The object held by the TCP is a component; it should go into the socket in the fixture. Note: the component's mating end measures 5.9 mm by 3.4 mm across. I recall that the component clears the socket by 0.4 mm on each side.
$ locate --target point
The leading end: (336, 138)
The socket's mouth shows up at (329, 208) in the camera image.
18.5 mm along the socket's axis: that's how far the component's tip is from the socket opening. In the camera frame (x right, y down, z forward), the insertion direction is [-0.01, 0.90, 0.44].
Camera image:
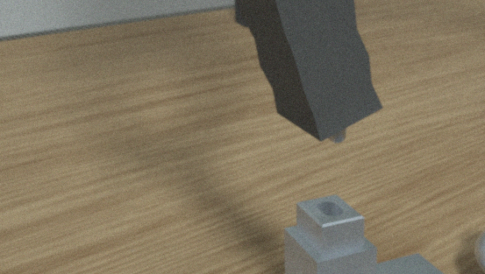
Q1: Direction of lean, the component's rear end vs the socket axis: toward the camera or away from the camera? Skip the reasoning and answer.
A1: Toward
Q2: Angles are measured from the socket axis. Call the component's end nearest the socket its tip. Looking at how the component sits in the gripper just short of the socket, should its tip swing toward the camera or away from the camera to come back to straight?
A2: Its tip should swing 9° toward the camera.
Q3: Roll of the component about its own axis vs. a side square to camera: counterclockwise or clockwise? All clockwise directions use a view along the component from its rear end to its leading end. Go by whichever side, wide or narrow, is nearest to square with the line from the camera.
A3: Counterclockwise
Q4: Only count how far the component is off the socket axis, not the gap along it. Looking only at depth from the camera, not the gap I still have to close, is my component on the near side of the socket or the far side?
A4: It's on the near side.
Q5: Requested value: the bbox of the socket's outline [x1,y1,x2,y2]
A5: [316, 201, 343, 215]
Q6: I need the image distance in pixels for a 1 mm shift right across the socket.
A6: 5.0
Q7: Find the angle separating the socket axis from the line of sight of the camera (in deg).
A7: 64°
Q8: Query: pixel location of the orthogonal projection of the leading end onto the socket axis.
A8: (331, 121)
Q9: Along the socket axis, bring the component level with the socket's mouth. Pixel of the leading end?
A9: (335, 229)
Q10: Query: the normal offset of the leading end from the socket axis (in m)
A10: 0.009 m
